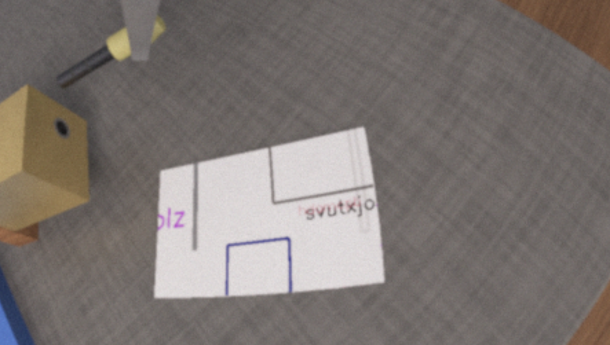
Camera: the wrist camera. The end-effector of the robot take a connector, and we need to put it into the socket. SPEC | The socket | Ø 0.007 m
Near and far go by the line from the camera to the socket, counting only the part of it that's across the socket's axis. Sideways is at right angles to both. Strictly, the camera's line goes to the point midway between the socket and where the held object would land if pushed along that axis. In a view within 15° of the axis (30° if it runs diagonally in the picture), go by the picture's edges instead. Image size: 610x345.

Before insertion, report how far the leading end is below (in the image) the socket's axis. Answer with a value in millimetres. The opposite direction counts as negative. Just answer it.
-17.1
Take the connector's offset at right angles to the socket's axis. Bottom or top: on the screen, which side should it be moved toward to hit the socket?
bottom
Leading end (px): [60, 83]
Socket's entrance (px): [62, 128]
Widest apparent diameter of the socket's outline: 16 px
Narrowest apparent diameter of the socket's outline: 9 px
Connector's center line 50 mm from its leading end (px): [157, 23]
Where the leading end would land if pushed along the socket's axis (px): [43, 93]
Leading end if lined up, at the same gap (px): [78, 118]
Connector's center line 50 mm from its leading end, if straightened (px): [157, 23]
